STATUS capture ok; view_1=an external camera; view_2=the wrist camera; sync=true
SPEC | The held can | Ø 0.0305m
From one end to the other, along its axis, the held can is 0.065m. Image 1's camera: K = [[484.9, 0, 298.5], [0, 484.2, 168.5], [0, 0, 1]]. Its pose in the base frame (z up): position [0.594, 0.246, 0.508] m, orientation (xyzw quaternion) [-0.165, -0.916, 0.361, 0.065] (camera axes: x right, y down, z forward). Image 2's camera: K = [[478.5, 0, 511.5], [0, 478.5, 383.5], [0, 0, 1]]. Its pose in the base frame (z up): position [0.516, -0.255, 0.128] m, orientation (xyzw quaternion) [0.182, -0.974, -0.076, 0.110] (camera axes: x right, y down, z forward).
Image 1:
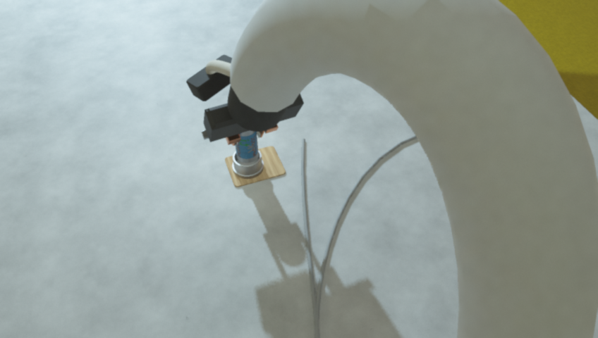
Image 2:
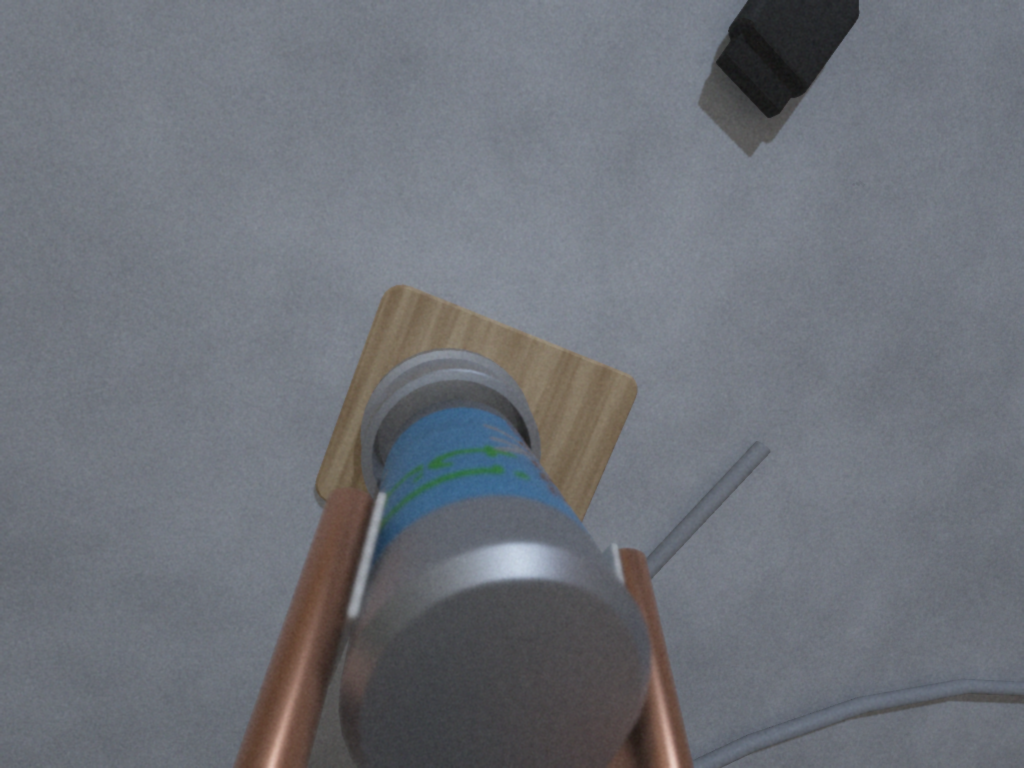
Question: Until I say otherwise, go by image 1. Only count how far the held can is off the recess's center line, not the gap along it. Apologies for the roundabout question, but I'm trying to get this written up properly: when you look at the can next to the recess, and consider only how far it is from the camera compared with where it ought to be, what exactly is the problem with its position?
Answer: It's too close to the camera

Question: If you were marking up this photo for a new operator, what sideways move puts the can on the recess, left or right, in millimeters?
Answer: Left, 1.0 mm
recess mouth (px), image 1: (247, 156)
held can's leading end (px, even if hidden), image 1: (247, 155)
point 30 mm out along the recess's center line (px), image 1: (245, 140)
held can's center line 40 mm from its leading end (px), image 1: (245, 134)
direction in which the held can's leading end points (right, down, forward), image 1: [0.00, 0.68, 0.73]
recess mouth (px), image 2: (454, 457)
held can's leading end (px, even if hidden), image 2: (456, 464)
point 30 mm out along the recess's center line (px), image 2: (466, 519)
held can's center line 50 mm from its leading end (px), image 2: (487, 607)
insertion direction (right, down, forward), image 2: [-0.19, -0.19, 0.96]
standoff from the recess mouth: 0.0012 m
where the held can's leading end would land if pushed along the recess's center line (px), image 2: (456, 462)
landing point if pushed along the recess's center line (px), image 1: (247, 156)
